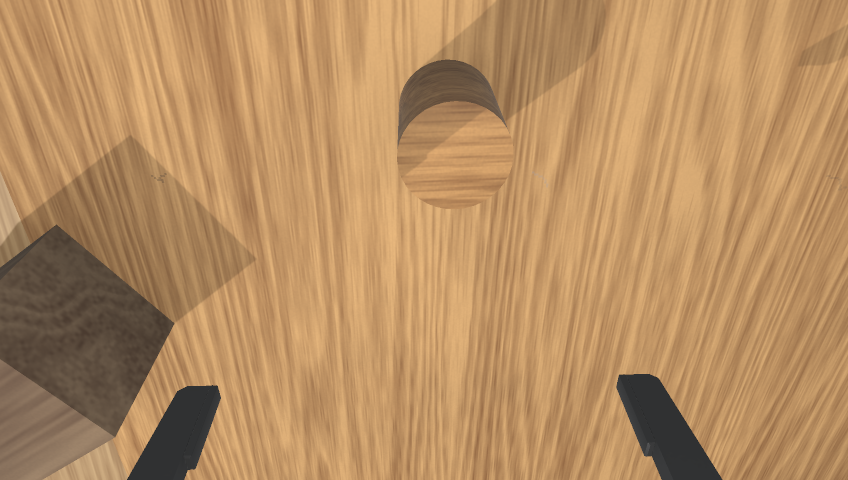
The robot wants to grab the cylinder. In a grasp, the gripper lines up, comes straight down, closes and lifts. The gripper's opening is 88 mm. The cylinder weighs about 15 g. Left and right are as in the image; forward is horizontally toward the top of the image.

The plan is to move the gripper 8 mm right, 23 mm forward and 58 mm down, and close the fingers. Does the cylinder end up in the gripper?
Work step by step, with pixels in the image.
Open fingertips: (287, 179) and (596, 172)
Their height above the table: 21 mm
Way in: clear.
The fingers overlap it by 16 mm from their tips.
They only catch its edge, so the first finger pushes it aside.
Answer: No.

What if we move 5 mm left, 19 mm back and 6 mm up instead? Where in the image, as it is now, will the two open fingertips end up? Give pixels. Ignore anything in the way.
(207, 468) and (590, 457)

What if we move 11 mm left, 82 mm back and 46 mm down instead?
(266, 457) and (509, 450)

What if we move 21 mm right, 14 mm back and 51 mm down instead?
(342, 297) and (625, 290)
